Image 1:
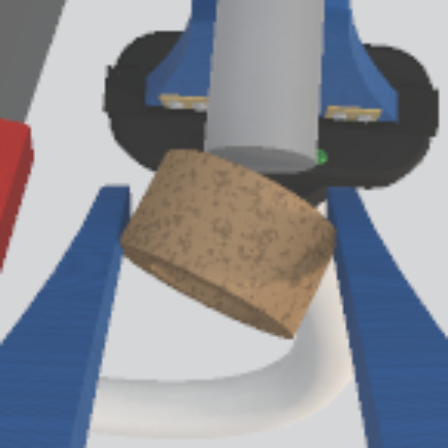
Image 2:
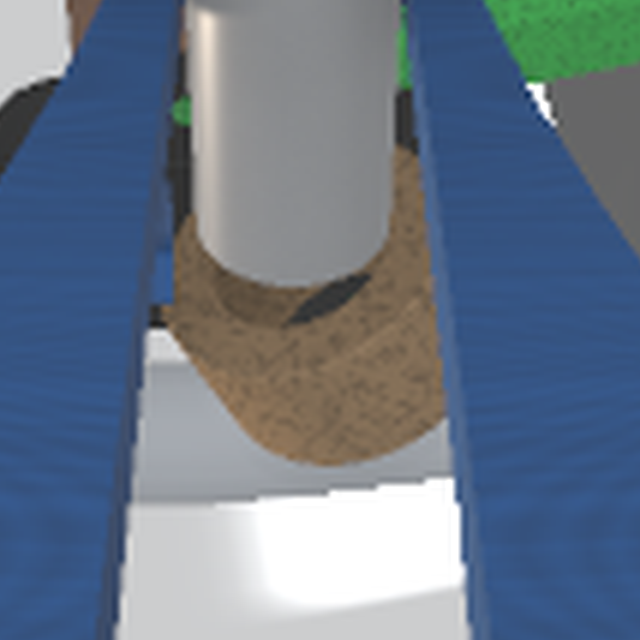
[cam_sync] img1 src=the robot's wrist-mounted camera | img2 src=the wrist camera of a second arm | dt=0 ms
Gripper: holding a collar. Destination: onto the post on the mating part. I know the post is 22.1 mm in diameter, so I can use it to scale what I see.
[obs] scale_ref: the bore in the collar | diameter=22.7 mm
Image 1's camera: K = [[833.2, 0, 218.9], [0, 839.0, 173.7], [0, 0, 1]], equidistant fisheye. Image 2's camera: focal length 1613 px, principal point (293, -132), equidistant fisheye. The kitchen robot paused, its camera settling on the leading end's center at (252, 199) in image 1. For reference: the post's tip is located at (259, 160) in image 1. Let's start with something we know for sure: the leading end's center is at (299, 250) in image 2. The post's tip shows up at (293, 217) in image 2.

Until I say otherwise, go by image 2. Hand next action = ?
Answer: Swing the collar's tail end 22° left and 6° closer to the camera, pivoting on its leading end. Shift the collar 1 mm left and 3 mm closer to the camera. Then guide it straight on.
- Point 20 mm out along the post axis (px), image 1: (251, 263)
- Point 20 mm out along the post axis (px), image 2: (293, 335)
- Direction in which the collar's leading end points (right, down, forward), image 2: [-0.37, -0.75, -0.55]
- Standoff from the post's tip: 8 mm
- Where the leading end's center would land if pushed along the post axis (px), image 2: (299, 198)
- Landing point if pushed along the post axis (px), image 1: (255, 156)
